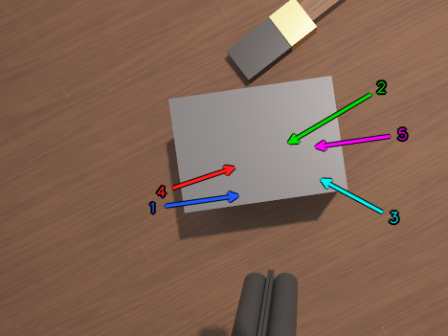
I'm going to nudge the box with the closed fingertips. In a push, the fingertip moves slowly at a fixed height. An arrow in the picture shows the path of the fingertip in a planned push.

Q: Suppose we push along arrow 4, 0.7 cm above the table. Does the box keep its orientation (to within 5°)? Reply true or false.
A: true
